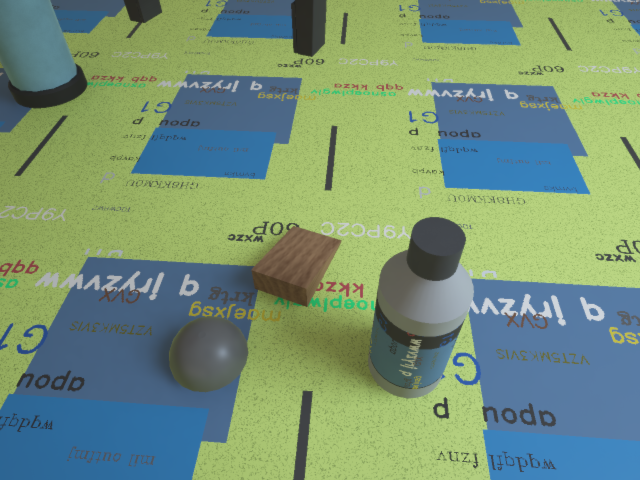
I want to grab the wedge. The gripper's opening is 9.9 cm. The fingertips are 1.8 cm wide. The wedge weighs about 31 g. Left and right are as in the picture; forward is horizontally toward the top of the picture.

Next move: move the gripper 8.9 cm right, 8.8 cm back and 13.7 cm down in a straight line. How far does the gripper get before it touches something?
About 12.3 cm
